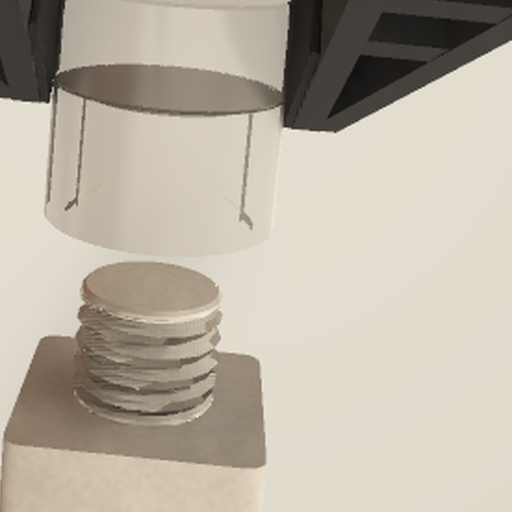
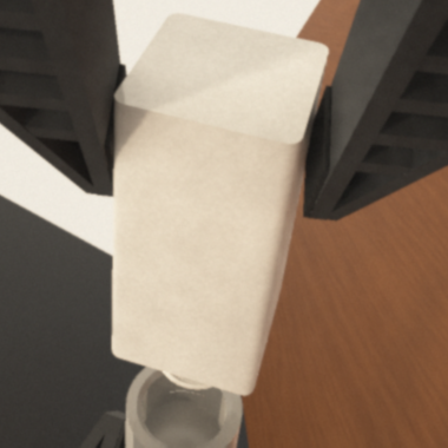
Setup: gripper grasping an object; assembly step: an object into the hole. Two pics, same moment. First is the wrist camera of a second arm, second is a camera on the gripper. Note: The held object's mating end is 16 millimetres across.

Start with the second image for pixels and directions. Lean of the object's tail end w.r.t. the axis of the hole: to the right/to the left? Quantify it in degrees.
0.2° right
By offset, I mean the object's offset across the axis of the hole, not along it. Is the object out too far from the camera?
Yes
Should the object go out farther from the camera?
No
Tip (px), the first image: (152, 285)
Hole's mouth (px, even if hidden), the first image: (158, 216)
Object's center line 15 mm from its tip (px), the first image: (140, 414)
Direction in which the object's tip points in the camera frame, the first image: [0.09, -0.99, -0.11]
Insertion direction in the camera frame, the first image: [0.09, -0.99, -0.12]
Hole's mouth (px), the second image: (184, 404)
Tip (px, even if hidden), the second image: (195, 356)
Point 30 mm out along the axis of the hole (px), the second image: (193, 312)
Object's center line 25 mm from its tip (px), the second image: (205, 275)
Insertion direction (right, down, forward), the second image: [-0.08, 0.79, 0.61]
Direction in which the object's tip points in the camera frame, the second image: [-0.08, 0.79, 0.61]
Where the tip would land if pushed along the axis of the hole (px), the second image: (193, 383)
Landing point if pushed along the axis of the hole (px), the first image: (159, 201)
